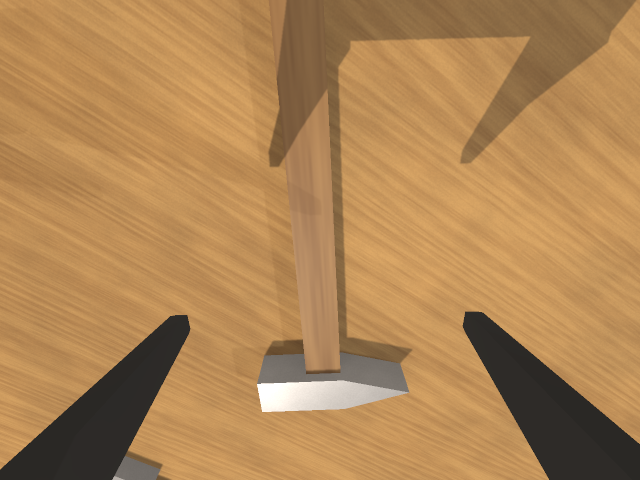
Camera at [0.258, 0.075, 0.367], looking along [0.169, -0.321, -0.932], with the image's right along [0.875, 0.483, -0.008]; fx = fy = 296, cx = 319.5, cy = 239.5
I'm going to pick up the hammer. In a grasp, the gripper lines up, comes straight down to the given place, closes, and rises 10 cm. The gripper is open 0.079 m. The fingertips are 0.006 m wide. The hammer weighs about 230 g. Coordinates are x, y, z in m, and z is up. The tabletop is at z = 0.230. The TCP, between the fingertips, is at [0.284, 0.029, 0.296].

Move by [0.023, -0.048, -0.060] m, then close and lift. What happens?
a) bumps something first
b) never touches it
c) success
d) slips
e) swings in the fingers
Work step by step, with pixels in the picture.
Open fingertips: [245, 334] and [391, 332]
Their height above the table: 0.005 m
Way in: clear.
The fingers overlap it by 0.010 m from their tips.
Width at the pads: 0.018 m
Once gripped, the pads press on it head-on.
Weight: about 230 g
Center of mass: [318, 364], 0.017 m horizontally from the middle of where it's gripped
The pads can hold that.
Answer: c

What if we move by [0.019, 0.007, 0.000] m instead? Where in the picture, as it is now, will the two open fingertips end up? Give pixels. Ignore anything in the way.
[258, 331] and [531, 328]

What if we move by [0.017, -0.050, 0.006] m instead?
[178, 463] and [417, 462]

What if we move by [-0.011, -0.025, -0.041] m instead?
[185, 295] and [366, 293]
